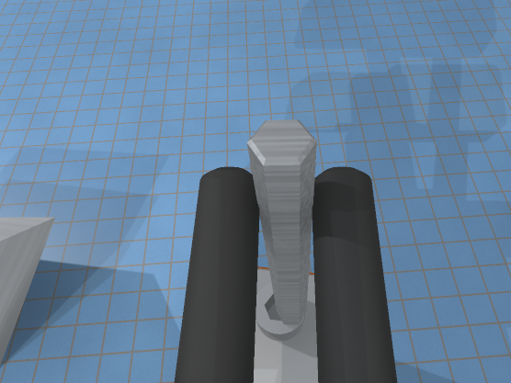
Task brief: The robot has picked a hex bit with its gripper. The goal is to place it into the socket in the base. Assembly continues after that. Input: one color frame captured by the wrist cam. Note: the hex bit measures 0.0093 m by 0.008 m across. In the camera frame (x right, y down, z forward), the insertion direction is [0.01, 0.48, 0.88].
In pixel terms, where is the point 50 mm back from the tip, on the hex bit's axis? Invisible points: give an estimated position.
(287, 235)

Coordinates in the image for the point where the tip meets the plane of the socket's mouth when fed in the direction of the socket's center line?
(291, 312)

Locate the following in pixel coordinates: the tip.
(291, 312)

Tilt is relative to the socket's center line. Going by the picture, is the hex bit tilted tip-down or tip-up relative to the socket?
tip-down

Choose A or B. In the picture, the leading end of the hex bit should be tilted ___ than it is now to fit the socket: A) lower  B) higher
B

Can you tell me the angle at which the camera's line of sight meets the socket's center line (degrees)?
15°

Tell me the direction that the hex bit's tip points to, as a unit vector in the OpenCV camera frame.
[0.03, 0.52, 0.85]

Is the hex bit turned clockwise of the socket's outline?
No.

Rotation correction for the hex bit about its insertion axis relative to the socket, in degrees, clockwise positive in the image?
+7

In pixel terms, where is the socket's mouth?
(279, 306)

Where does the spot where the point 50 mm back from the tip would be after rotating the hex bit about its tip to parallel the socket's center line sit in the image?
(291, 247)

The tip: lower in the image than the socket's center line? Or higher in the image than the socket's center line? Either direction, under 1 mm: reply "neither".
lower

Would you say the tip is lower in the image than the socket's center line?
yes

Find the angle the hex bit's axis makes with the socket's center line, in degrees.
3°
